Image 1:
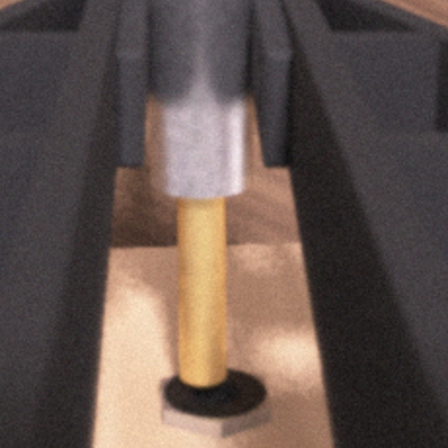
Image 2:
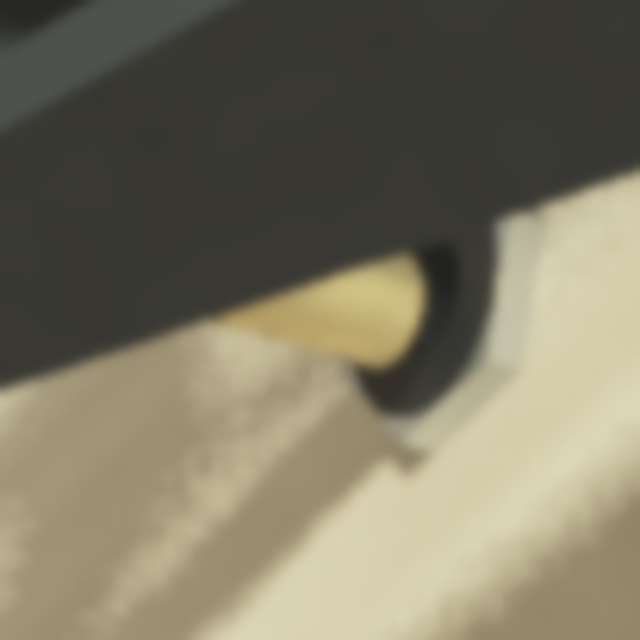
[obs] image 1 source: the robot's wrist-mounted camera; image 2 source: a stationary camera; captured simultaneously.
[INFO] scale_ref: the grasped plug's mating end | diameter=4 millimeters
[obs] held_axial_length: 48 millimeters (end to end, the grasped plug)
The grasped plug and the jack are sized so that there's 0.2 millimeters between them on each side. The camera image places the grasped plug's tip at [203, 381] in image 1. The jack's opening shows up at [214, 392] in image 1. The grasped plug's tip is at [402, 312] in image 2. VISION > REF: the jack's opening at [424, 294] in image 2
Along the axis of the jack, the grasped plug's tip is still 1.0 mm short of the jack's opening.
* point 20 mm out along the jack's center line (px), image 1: [216, 171]
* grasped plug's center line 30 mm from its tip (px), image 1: [200, 39]
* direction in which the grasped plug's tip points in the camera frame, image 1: [0.01, 0.97, 0.25]
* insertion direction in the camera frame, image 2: [0.77, 0.15, 0.62]
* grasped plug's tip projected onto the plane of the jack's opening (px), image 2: [426, 319]
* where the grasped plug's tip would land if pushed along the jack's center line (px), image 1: [203, 392]

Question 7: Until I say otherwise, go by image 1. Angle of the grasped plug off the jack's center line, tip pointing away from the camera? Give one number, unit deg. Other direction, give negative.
-1

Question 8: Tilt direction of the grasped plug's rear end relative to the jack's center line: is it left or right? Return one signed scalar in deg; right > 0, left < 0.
-1

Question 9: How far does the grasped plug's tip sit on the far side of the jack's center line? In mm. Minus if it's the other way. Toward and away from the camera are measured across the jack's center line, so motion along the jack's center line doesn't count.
0

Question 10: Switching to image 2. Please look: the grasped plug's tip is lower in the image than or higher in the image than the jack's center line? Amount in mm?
lower, 1 mm

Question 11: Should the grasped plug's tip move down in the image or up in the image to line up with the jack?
up
